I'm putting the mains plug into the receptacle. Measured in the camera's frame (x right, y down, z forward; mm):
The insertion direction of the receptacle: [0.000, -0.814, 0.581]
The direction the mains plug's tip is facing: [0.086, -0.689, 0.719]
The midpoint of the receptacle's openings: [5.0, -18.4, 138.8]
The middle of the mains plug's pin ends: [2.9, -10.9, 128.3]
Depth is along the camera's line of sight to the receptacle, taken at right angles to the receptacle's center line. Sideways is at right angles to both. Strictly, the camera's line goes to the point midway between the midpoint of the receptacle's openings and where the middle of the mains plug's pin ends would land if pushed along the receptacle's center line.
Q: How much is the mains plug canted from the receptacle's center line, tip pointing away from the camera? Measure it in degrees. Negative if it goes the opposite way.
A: 10.8

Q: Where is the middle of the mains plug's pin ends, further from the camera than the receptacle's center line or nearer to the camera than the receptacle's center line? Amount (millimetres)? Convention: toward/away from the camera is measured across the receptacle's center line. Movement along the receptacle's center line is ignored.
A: nearer, 4.2 mm

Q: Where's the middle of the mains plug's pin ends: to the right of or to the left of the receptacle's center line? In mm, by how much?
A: left, 2.0 mm

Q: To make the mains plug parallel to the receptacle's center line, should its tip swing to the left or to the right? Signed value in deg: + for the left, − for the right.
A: 4.5
